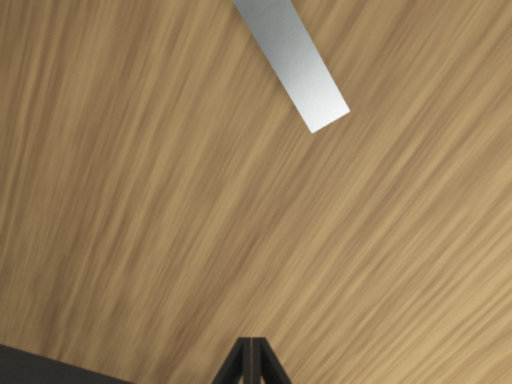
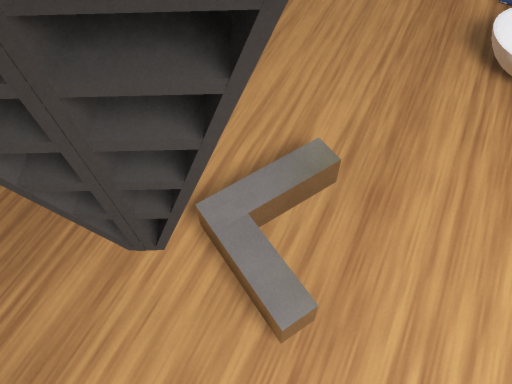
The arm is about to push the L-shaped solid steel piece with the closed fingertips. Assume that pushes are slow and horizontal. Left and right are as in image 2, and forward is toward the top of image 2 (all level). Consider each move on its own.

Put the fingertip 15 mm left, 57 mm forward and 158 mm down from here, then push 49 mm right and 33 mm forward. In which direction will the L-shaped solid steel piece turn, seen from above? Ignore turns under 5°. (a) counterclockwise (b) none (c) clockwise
b

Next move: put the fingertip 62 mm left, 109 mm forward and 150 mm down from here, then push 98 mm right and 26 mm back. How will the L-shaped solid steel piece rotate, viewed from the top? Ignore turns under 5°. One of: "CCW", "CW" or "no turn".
CCW

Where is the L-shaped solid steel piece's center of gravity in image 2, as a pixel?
(267, 224)

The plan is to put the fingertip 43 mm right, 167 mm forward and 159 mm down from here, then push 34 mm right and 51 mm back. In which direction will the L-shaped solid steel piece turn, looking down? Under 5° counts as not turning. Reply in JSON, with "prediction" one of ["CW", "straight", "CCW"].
{"prediction": "CW"}

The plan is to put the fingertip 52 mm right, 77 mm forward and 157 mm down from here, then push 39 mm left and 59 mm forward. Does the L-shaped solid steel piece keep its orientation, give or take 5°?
No

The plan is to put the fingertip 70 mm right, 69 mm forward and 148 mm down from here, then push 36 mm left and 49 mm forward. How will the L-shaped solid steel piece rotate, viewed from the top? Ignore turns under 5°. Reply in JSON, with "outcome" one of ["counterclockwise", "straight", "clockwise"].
{"outcome": "counterclockwise"}
